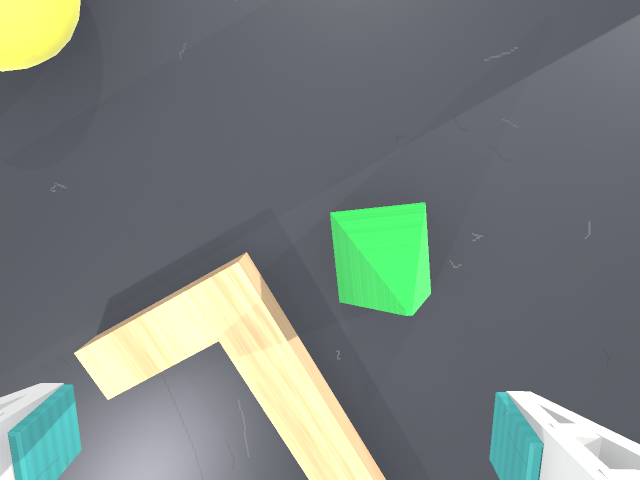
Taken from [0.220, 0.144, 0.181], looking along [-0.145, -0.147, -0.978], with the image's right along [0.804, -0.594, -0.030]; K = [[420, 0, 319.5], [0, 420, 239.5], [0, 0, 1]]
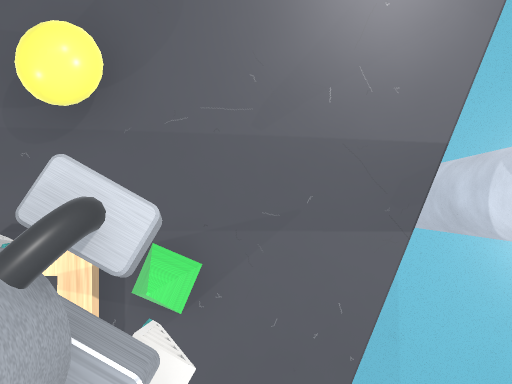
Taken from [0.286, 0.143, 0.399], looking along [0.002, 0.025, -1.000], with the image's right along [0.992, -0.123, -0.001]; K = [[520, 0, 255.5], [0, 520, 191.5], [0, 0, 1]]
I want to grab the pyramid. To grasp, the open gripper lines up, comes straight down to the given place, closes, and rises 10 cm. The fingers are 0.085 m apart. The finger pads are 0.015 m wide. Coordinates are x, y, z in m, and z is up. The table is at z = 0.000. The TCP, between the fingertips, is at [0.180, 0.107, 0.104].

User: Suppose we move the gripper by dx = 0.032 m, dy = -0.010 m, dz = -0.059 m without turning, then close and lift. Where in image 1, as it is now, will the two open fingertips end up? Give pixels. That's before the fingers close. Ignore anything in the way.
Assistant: [270, 280] and [526, 283]

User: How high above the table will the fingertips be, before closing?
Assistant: 0.046 m

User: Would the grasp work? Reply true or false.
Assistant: true

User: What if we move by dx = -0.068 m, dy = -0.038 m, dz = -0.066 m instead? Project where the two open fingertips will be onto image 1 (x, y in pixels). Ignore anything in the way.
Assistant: [118, 471] and [331, 476]

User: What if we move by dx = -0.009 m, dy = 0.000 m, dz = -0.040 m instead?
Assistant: [135, 351] and [415, 355]
